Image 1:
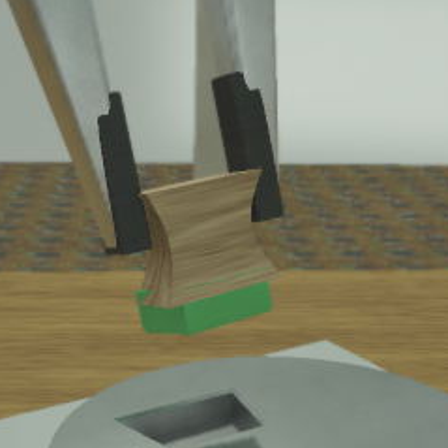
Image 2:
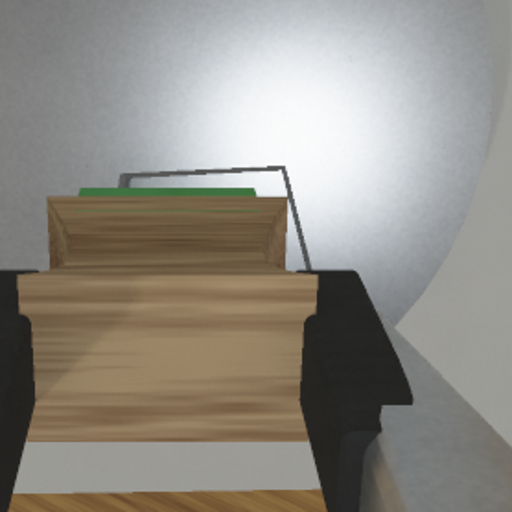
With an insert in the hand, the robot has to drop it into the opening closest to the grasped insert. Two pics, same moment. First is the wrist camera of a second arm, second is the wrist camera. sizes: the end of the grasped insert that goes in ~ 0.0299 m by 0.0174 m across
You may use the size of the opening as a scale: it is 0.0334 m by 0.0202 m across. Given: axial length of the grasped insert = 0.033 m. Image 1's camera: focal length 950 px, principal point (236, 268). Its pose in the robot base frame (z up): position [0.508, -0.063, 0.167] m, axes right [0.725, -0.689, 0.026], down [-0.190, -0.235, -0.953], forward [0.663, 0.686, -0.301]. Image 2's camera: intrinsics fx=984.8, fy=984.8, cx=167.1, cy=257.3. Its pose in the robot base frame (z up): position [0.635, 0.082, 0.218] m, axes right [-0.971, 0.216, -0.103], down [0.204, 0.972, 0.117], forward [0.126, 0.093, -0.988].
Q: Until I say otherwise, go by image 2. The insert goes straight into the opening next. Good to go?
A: Not yet. Swing the insert's rear end 6° to the left and 15° toward the top of the picture, pivoting on its leading end. Roll it 4° anticlockwise, as seen from its rear end. Move the insert 3 mm to the right and 1 mm toward the bottom of the picture. Then slide it straight in.
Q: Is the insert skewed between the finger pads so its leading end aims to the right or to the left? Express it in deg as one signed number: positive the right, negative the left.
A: 0
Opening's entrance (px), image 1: (198, 419)
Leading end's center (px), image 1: (215, 320)
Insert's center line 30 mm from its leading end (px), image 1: (190, 195)
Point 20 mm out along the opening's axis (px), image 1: (199, 343)
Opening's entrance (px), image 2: (205, 238)
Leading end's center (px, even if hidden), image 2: (167, 247)
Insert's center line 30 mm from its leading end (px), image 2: (167, 348)
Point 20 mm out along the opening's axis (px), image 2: (196, 252)
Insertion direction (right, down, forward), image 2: [0.10, -0.12, 0.99]
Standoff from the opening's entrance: 26 mm
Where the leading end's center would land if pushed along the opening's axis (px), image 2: (184, 230)
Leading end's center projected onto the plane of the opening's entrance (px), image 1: (213, 418)
